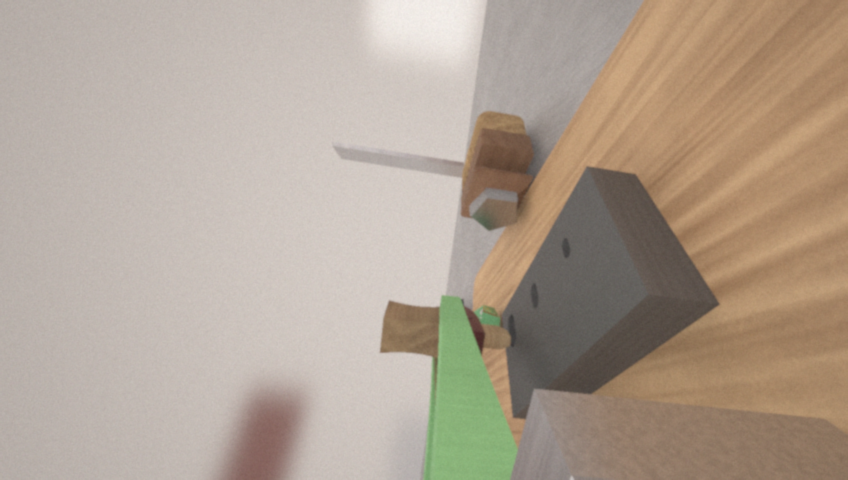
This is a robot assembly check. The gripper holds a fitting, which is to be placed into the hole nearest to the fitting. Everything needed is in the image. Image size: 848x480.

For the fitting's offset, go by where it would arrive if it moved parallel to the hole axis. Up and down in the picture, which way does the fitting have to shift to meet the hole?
Up

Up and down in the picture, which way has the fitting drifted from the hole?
Down

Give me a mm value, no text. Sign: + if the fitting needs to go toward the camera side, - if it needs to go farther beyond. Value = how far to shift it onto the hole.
-2.3

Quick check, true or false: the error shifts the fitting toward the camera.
True
